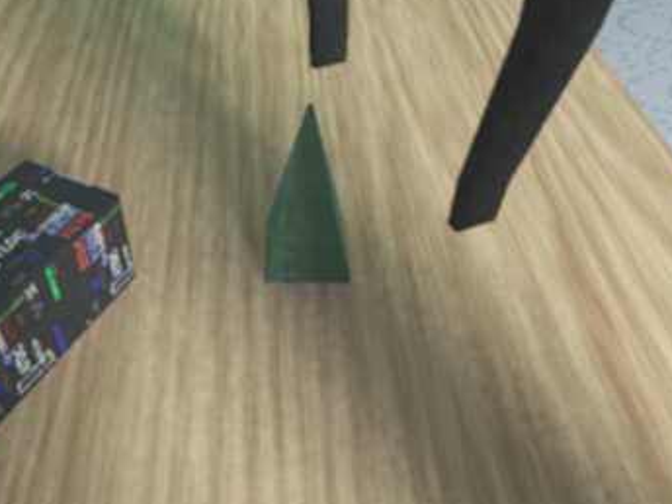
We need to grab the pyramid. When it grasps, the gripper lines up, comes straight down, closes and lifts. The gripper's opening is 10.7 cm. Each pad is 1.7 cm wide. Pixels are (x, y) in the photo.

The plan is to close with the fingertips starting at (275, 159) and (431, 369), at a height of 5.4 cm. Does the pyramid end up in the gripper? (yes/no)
no
